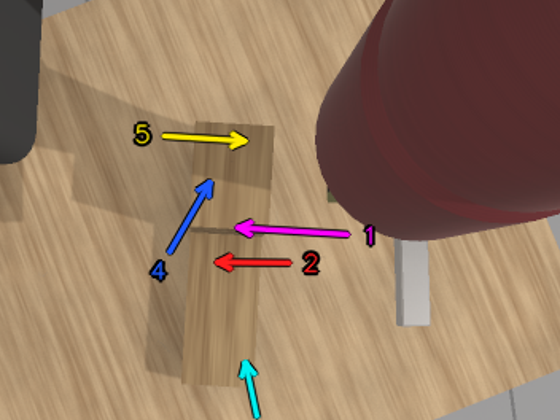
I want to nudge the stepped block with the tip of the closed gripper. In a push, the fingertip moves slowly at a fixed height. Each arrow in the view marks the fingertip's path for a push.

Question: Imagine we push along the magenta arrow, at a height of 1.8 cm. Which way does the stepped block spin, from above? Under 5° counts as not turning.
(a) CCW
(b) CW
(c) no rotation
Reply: c
